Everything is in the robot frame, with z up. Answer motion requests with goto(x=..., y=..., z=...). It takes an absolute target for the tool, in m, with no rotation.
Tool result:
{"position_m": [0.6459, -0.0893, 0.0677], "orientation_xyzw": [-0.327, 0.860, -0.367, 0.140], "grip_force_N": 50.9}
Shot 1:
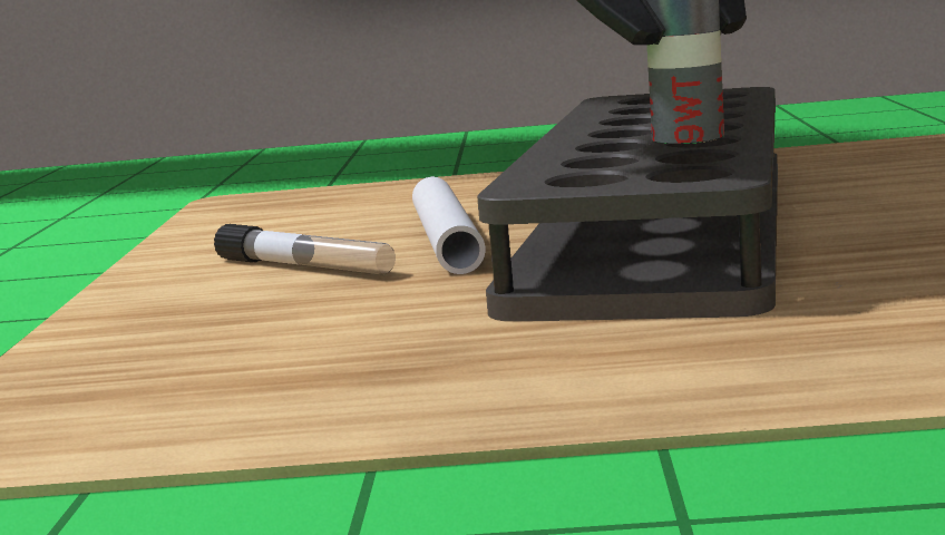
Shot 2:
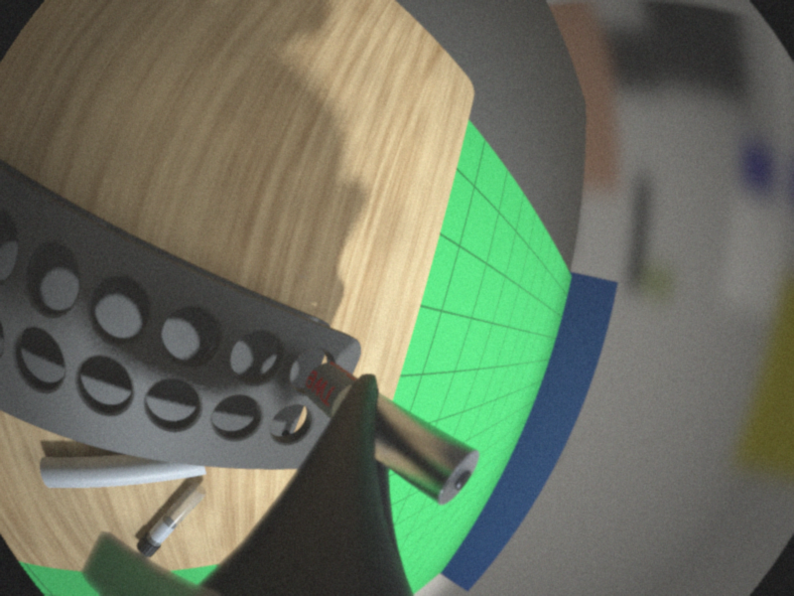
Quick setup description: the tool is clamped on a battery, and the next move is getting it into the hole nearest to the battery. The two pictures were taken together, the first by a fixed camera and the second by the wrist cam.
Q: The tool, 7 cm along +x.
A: goto(x=0.7159, y=-0.0893, z=0.0677)
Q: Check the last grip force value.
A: 50.9 N
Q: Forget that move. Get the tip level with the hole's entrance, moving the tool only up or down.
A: goto(x=0.6459, y=-0.0893, z=0.0585)
